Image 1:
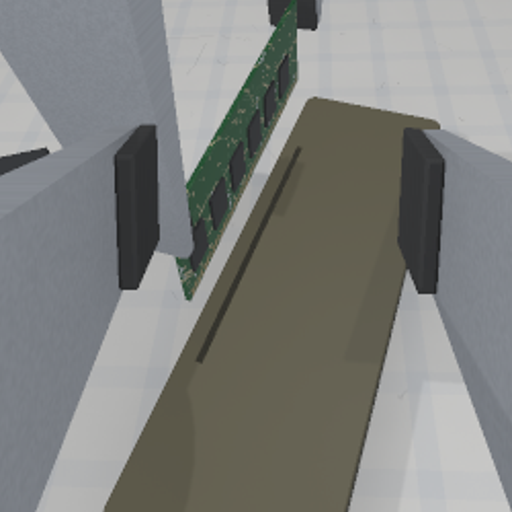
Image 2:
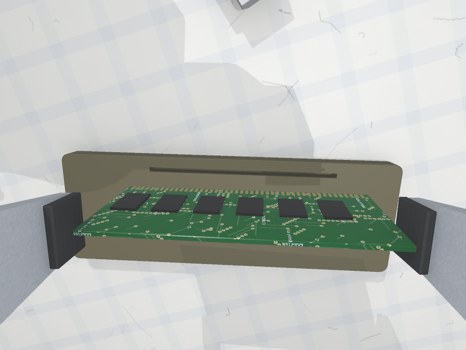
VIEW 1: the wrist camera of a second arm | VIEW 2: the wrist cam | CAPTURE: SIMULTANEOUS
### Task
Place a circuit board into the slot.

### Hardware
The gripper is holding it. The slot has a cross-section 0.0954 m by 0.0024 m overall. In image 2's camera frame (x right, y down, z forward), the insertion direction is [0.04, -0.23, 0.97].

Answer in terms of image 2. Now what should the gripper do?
Tilt the circuit board's rear end 2 degrees right and 3 degrees toward the top of the picture, pivoting on its leading end. Shift the circuit board 2 mm left. Then guide it straight in.
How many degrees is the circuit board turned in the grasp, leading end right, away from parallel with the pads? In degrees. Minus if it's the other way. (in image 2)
4
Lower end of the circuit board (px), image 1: (250, 173)
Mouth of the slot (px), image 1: (256, 238)
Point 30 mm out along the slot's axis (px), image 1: (248, 182)
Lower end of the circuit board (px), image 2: (245, 192)
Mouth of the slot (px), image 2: (242, 172)
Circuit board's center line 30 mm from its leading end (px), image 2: (239, 227)
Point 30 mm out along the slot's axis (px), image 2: (240, 190)
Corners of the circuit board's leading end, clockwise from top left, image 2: (136, 186), (360, 194), (360, 198), (136, 189)
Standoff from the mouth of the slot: 32 mm
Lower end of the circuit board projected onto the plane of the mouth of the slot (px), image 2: (246, 172)
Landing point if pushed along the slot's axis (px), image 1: (259, 233)
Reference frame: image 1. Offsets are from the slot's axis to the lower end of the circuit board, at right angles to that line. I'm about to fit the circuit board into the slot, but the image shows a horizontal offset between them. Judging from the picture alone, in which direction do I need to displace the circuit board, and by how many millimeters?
Left, 1 mm.
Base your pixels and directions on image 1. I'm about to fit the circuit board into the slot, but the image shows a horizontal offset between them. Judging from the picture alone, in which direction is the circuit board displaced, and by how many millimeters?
Right, 1 mm.
